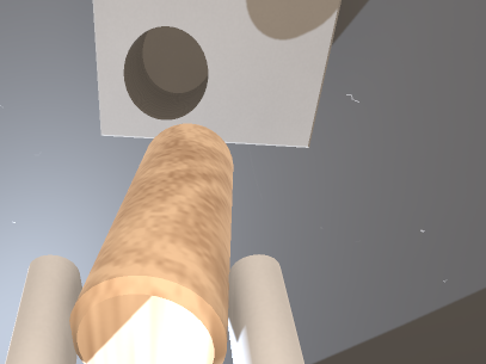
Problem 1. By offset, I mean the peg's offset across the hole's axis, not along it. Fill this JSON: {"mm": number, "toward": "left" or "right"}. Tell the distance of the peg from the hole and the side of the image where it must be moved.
{"mm": 16.5, "toward": "left"}
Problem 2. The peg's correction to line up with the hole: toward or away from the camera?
Toward
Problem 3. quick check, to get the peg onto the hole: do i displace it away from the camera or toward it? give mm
toward the camera, 14.7 mm
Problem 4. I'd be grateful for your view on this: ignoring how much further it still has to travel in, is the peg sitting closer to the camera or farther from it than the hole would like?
farther
